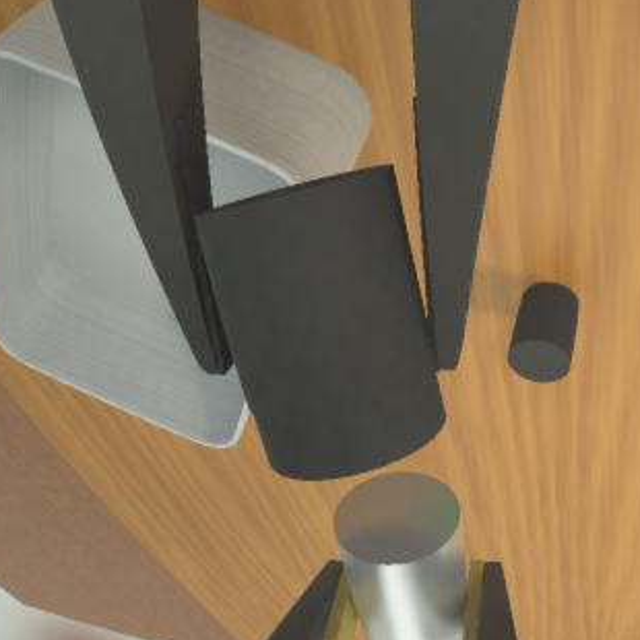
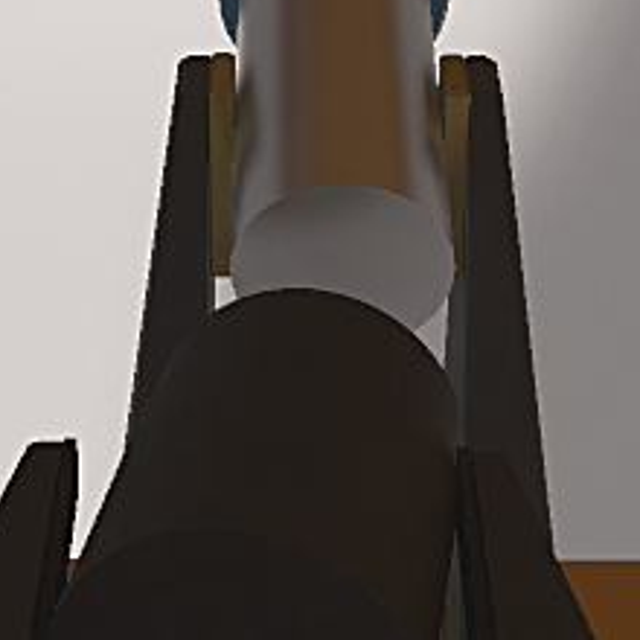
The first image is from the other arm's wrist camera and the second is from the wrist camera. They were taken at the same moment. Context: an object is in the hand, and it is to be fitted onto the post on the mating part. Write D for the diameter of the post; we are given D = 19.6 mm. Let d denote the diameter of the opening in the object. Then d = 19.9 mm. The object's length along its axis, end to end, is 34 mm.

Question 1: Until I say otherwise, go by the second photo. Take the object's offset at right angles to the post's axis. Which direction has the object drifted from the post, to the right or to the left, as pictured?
It has drifted to the left.
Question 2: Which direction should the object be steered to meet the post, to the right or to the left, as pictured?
It should be steered to the right.
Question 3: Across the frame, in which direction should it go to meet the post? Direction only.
right
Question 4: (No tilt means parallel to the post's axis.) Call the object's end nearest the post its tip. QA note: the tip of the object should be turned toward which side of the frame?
Left
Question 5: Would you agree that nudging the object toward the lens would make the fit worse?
No
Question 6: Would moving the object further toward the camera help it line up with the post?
Yes
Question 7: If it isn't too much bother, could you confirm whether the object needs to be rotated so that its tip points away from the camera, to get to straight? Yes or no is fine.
No
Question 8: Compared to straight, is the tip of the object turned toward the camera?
No
